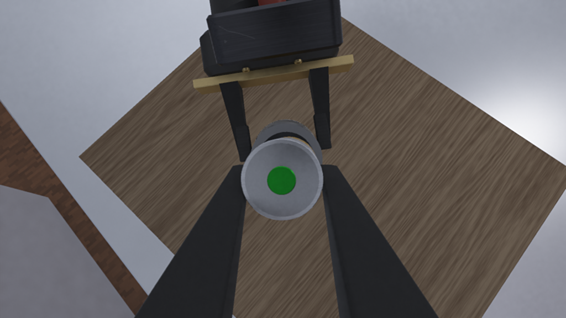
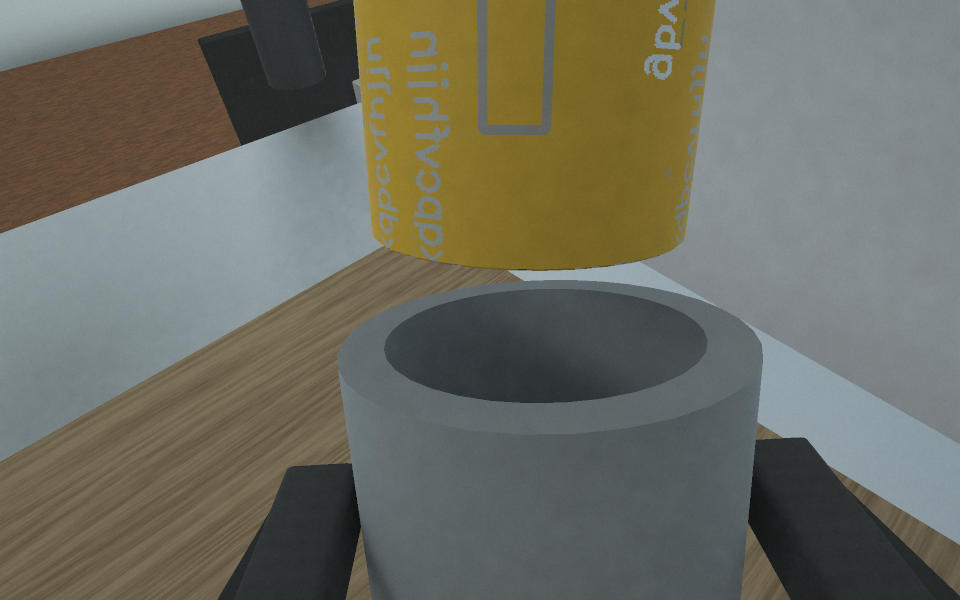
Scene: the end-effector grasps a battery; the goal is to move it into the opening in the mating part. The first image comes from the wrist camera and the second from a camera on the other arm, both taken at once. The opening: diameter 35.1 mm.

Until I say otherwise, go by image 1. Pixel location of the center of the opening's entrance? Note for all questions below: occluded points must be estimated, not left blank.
(286, 160)
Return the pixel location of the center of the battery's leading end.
(288, 164)
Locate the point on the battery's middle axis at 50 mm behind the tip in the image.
(283, 176)
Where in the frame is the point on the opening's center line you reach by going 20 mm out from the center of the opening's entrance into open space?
(286, 165)
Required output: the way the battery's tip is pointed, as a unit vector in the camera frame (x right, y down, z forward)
[0.06, -0.08, 0.99]
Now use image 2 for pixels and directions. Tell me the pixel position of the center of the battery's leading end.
(525, 227)
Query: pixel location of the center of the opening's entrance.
(540, 330)
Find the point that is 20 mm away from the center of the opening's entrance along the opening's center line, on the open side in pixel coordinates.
(534, 147)
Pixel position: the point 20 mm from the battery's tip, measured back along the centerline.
(529, 23)
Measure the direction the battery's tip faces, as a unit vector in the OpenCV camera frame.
[0.01, 0.94, 0.35]
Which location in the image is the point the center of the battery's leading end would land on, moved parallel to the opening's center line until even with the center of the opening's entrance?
(528, 327)
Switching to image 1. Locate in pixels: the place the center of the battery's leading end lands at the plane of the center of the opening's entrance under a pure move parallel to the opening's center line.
(288, 161)
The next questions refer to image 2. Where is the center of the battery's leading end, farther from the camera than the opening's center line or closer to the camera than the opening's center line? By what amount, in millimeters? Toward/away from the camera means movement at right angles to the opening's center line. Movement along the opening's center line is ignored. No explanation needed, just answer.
Farther, 1.2 mm
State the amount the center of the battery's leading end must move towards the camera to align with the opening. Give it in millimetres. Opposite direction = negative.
1.2
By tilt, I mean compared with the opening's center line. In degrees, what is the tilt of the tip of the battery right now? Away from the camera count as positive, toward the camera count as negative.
+4°
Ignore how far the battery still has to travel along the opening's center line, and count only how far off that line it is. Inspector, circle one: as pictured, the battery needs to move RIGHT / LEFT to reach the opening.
Right
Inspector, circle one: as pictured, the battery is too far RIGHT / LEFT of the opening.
Left
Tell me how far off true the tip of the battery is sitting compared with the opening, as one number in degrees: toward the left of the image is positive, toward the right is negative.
3°
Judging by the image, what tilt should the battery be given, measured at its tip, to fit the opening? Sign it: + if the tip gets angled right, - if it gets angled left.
3°
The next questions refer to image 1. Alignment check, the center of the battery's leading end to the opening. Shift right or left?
Left
